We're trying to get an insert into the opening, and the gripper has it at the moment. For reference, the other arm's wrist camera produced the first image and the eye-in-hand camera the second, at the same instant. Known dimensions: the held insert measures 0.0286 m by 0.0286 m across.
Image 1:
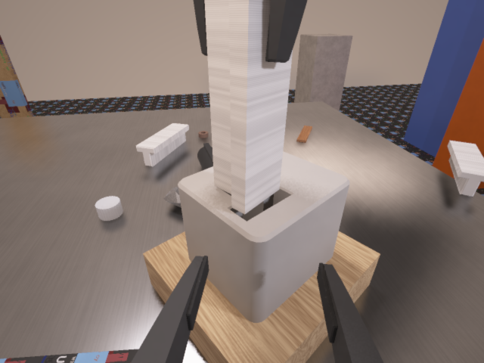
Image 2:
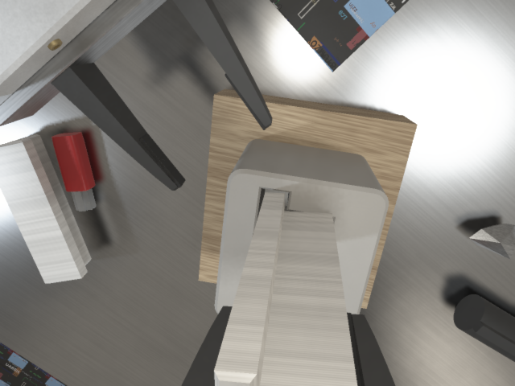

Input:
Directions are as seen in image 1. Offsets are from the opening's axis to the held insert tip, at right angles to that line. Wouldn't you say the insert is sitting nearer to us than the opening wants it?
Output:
Yes

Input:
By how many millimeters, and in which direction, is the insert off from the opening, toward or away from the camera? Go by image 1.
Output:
1.0 mm toward the camera

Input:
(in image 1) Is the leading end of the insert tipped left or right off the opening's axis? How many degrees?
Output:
left, 1°

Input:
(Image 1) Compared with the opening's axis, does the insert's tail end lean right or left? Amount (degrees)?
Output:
right, 1°

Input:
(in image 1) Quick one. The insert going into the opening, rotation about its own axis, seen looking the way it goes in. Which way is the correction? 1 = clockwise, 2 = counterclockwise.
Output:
1

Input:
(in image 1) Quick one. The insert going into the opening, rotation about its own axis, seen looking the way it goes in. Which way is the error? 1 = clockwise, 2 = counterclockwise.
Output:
2

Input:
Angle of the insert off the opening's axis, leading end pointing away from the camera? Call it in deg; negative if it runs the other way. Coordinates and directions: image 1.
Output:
0

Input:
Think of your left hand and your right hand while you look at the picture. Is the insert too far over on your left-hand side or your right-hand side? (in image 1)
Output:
It's too far over on the left-hand side.

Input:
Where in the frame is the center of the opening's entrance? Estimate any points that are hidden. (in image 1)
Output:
(248, 192)

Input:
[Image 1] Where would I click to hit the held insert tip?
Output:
(241, 192)

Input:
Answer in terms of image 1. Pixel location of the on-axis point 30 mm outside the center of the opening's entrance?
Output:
(248, 139)

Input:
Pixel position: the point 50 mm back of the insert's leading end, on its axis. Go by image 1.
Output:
(242, 96)

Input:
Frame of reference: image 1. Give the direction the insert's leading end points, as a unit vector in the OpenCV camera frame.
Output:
[-0.01, 0.86, 0.51]

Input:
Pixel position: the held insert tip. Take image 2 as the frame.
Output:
(297, 223)

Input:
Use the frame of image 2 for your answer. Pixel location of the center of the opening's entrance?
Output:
(292, 228)

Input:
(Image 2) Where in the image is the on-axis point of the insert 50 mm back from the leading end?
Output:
(294, 290)

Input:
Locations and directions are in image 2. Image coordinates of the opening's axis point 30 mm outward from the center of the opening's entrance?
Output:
(291, 264)

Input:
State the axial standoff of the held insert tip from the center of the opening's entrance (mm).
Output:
0.4 mm

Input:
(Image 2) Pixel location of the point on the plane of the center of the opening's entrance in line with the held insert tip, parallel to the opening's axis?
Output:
(297, 222)

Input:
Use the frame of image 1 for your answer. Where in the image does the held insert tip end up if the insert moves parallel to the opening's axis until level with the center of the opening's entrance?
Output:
(241, 193)

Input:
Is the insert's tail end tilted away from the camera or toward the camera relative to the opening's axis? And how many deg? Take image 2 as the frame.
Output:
0°
